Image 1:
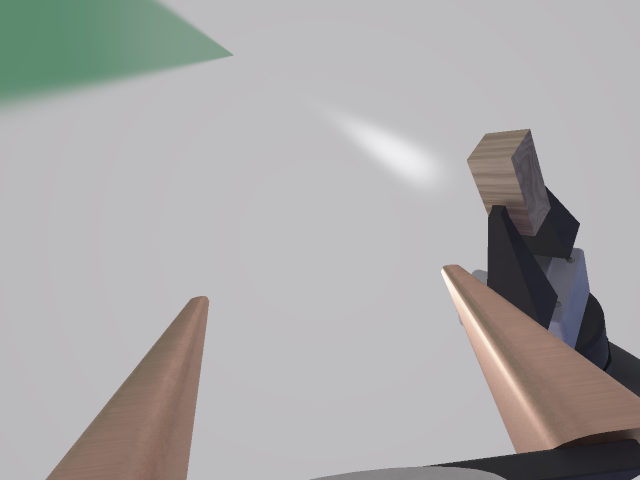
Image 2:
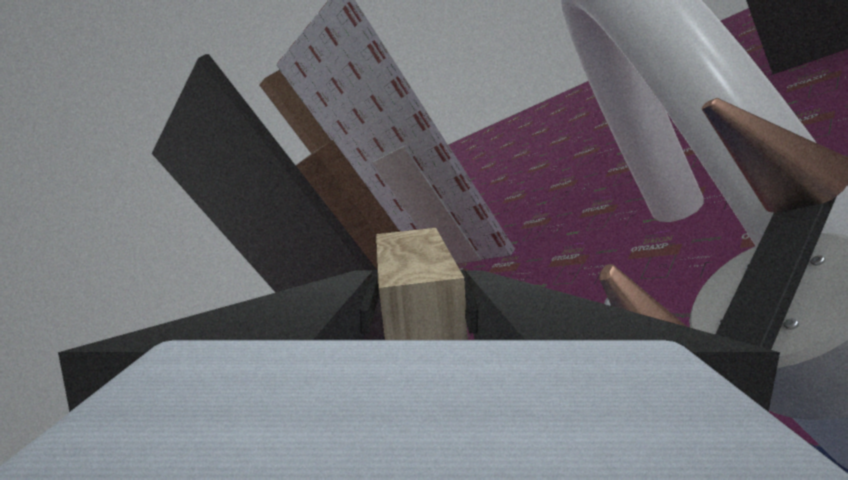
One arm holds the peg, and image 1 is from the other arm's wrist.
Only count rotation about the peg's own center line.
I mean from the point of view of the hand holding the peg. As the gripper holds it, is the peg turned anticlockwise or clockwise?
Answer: Anticlockwise

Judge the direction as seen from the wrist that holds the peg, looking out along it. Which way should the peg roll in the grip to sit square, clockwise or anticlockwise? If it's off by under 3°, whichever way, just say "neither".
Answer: Clockwise

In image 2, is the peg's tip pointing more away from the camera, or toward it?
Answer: Away
